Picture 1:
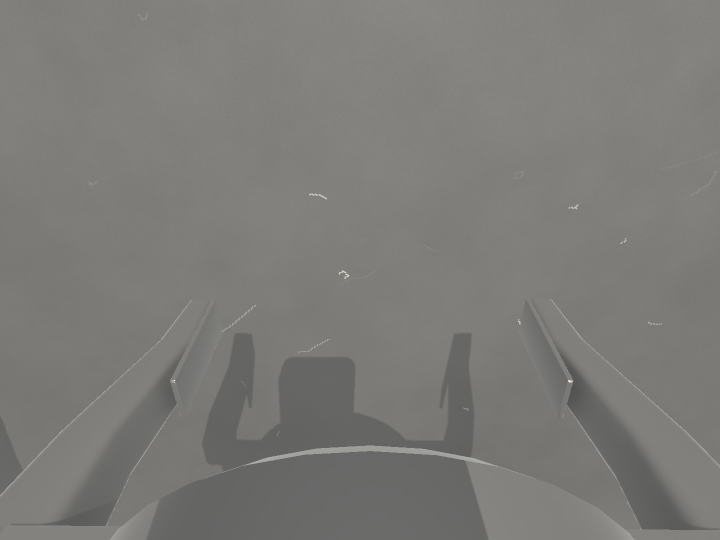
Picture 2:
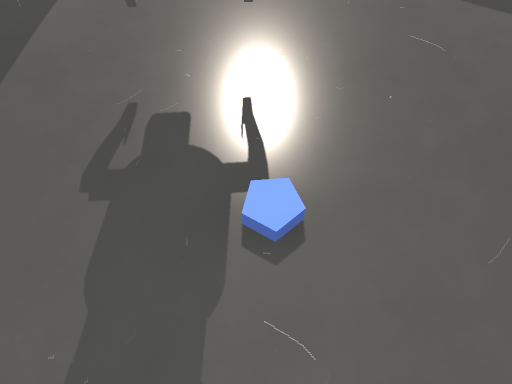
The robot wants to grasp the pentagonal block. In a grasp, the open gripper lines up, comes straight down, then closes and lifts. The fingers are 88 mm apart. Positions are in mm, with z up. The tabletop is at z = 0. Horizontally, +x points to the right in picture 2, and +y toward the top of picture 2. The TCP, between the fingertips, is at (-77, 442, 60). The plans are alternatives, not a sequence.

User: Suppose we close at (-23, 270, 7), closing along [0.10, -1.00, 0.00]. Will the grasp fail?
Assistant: No.

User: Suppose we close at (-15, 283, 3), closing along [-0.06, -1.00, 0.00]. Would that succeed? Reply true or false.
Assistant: true

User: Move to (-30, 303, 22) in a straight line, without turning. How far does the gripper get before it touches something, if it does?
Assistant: All the way
